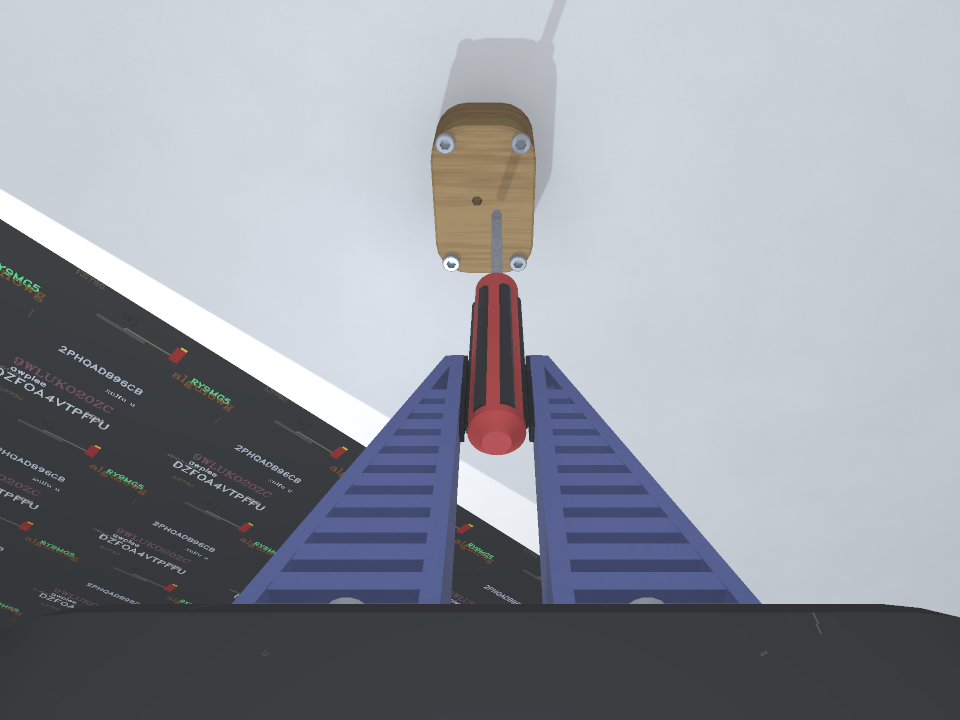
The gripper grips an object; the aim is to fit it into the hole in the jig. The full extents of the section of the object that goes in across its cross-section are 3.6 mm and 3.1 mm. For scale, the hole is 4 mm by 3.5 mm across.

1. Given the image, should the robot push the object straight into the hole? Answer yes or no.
No. Swing the object's rear end 5 degrees away from the camera, pivoting on its tip. Move the object 7 mm left and 2 mm toward the camera. Then guide it straight in.
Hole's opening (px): (477, 200)
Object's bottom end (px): (496, 213)
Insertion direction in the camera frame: [0.00, -0.63, 0.78]

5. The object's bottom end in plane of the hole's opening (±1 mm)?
No
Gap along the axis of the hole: 5 mm
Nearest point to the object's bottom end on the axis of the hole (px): (476, 206)
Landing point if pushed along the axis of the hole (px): (496, 207)
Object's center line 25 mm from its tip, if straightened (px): (496, 248)
